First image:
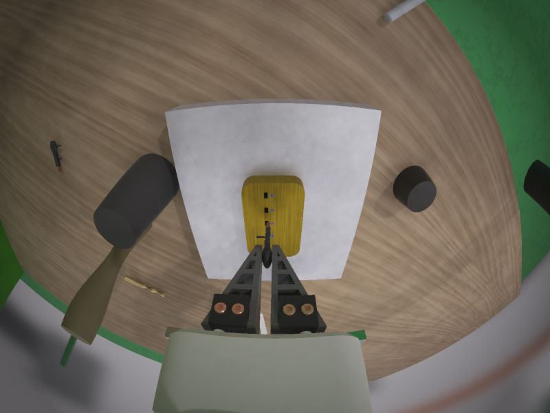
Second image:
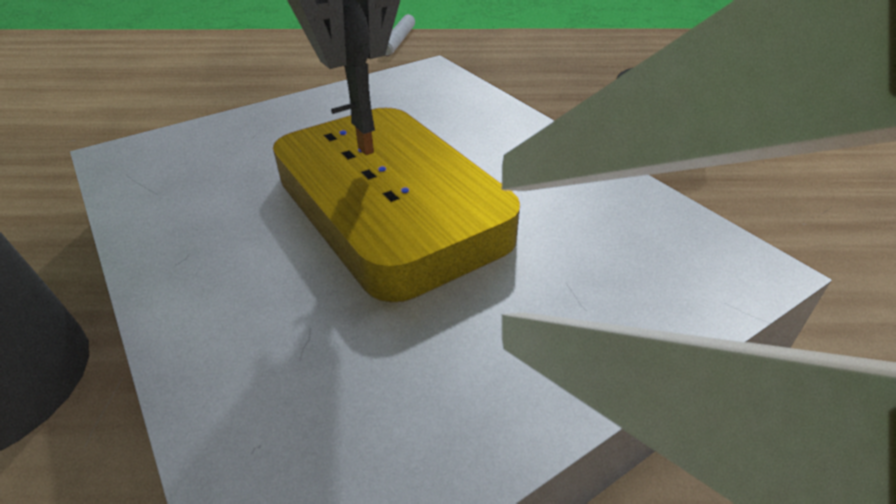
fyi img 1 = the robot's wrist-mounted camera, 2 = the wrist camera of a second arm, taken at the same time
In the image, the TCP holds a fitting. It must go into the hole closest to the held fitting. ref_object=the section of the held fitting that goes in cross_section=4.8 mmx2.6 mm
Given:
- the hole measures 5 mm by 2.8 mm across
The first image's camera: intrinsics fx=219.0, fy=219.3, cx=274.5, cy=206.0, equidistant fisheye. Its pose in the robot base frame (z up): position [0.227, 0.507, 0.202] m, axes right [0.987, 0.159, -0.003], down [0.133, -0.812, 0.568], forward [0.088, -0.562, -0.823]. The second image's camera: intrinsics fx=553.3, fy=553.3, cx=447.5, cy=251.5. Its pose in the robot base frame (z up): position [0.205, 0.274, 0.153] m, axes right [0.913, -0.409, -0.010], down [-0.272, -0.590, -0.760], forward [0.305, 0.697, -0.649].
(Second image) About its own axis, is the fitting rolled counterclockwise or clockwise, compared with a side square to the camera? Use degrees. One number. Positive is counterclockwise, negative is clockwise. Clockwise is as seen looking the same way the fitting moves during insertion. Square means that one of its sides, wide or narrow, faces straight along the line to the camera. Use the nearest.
24
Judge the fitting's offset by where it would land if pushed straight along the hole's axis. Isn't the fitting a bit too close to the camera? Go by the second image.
No
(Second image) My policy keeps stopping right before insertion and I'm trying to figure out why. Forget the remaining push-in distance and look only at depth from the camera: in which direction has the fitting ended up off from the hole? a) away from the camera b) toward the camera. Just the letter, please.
a
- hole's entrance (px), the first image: [266, 223]
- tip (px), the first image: [268, 224]
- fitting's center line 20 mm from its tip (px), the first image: [267, 243]
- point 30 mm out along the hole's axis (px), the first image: [265, 252]
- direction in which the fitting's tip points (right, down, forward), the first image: [0.00, -0.57, 0.82]
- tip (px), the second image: [366, 150]
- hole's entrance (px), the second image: [368, 174]
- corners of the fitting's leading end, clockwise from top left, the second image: [357, 148], [366, 145], [374, 153], [365, 156]
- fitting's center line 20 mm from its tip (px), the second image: [357, 80]
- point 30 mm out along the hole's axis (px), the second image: [355, 67]
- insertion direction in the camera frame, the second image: [0.01, 0.76, 0.65]
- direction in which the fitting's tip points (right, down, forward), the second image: [0.01, 0.76, 0.65]
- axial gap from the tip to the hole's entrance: 5.3 mm
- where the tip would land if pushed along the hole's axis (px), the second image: [368, 167]
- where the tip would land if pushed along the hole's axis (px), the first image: [268, 220]
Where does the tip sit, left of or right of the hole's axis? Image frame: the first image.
right
